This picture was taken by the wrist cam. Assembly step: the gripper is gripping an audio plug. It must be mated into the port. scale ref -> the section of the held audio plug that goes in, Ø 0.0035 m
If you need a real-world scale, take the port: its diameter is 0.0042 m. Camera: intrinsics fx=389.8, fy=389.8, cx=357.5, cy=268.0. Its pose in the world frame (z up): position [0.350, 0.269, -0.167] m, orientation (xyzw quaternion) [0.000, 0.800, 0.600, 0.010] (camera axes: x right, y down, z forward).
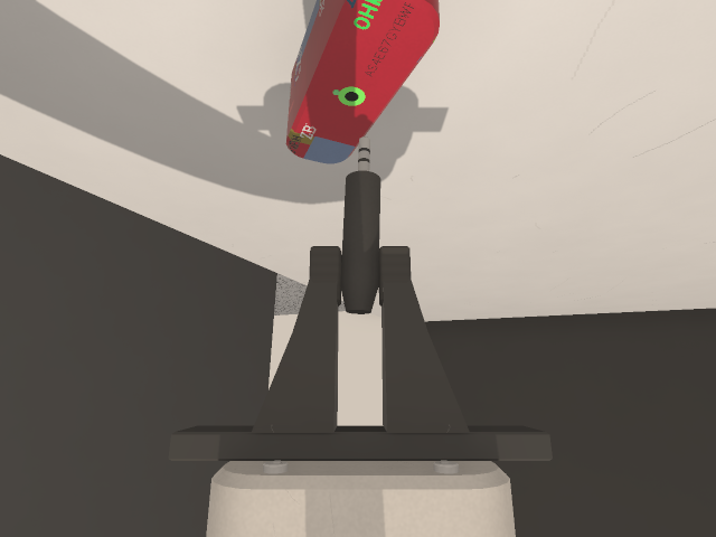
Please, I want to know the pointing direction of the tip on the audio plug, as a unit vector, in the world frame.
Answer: [-0.02, 0.00, -1.00]

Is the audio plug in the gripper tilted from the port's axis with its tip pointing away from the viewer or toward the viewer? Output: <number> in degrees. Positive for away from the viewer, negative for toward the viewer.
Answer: 0.0

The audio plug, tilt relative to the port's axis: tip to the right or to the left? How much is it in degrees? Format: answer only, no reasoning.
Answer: Right, 1.1°

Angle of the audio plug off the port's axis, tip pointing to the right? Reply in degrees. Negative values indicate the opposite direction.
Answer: 1.1

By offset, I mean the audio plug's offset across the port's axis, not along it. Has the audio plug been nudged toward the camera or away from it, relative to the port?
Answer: Away from it

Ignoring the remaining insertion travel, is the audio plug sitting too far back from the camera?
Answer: Yes.

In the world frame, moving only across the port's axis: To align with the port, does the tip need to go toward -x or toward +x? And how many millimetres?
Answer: +x, 4.1 mm

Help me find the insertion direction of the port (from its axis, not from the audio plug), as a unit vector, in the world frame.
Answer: [0.00, 0.00, -1.00]

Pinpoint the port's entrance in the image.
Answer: [351, 96]

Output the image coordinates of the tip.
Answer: [364, 138]

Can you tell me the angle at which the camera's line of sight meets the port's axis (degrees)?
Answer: 50.0°

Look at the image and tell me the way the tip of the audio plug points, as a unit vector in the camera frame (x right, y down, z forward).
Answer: [0.04, -0.96, 0.28]

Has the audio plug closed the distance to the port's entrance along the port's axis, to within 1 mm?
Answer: No

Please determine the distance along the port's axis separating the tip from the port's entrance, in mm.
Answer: 10.7 mm

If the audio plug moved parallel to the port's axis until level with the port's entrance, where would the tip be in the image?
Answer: [365, 109]

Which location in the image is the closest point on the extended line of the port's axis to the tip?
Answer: [350, 127]
